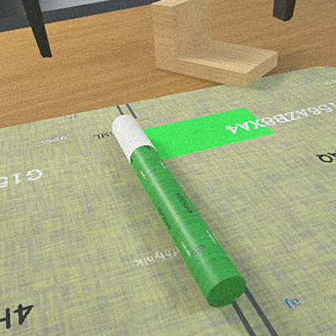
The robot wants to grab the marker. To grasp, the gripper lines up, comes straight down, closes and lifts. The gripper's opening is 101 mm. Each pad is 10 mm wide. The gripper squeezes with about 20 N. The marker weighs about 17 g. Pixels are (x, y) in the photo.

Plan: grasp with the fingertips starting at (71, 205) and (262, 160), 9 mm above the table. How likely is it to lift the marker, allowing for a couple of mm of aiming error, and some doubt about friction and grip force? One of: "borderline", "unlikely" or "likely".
borderline
